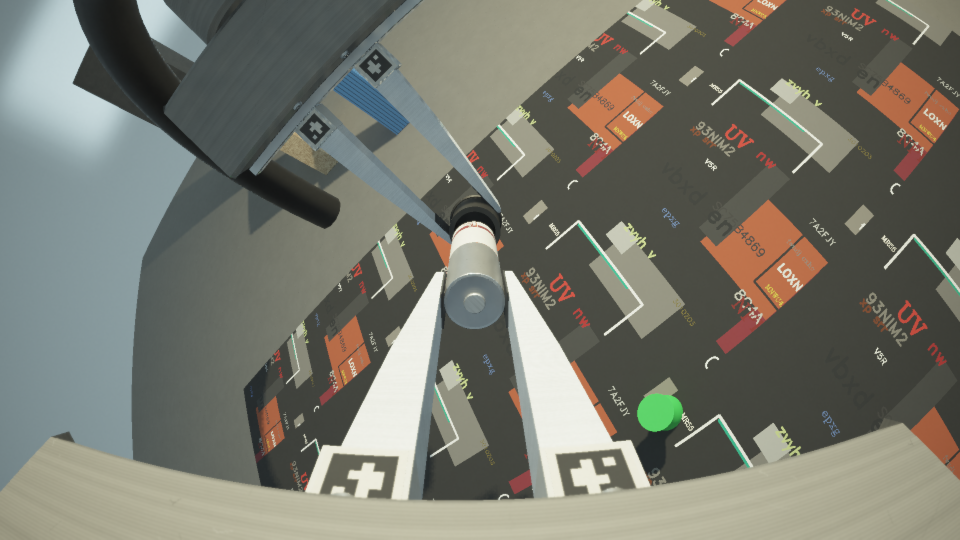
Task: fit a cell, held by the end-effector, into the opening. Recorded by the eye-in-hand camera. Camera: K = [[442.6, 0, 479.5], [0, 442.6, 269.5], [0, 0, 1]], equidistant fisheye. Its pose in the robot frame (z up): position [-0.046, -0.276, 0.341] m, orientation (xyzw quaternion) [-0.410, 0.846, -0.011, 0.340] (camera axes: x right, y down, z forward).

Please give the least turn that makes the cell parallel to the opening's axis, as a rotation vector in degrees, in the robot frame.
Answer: [-1, 1, -1]
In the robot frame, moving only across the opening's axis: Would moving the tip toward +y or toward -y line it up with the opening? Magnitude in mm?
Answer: 0.0 mm
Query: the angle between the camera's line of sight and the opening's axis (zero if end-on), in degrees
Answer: 16°
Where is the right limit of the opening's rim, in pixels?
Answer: x=495, y=234
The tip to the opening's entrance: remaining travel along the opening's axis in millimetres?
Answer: 19.3 mm
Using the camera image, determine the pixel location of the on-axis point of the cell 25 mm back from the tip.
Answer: x=473, y=259
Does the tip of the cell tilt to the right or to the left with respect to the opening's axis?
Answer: left
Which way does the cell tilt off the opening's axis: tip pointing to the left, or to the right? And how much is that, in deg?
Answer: left, 2°
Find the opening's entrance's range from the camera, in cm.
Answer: 23.3 cm
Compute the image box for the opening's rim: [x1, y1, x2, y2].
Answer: [454, 211, 495, 251]
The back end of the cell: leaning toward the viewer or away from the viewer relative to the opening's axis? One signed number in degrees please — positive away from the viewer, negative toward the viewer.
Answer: 0
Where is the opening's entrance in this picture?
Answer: x=474, y=231
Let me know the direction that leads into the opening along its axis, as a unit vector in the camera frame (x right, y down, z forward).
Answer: [0.02, -0.35, 0.94]
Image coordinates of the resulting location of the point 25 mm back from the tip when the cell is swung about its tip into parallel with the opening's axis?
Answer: x=471, y=259
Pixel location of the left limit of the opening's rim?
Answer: x=454, y=229
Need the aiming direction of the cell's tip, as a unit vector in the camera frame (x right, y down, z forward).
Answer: [-0.02, -0.35, 0.94]
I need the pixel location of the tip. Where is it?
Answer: x=473, y=242
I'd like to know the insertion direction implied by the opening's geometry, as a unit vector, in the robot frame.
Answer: [0.78, 0.00, -0.63]
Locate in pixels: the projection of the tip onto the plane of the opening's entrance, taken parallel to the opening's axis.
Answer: x=474, y=231
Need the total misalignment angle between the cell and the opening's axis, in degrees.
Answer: 2°
